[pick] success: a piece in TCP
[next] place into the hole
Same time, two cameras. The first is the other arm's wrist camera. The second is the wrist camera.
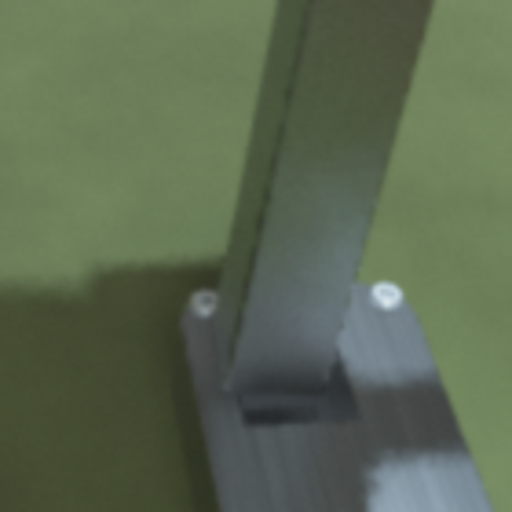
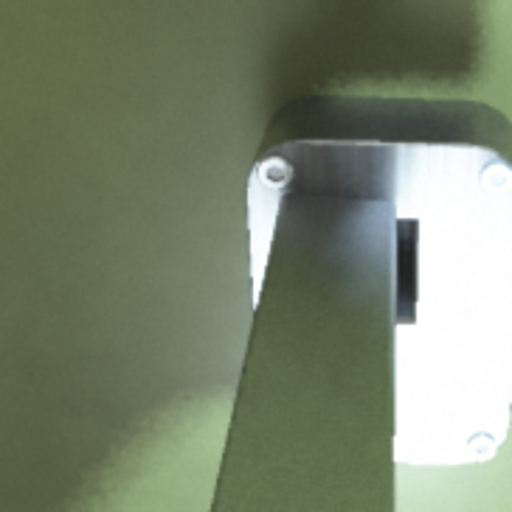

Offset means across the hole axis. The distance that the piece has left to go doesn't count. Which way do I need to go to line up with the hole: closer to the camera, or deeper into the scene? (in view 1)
Closer to the camera.
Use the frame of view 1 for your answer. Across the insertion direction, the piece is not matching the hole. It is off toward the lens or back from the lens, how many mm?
Back from the lens, 4 mm.
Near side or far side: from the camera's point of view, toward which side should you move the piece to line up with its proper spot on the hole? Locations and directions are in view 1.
Near side
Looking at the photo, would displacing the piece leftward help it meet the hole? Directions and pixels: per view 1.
No
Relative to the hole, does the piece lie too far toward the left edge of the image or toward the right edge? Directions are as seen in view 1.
It lies too far toward the left edge.
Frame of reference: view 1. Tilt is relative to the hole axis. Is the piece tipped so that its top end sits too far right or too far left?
right
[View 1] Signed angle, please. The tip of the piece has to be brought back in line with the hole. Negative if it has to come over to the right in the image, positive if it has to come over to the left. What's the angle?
-2°
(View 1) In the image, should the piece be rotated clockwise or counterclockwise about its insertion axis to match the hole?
counterclockwise
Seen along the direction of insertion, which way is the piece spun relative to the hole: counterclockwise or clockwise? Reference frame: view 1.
It's spun clockwise.
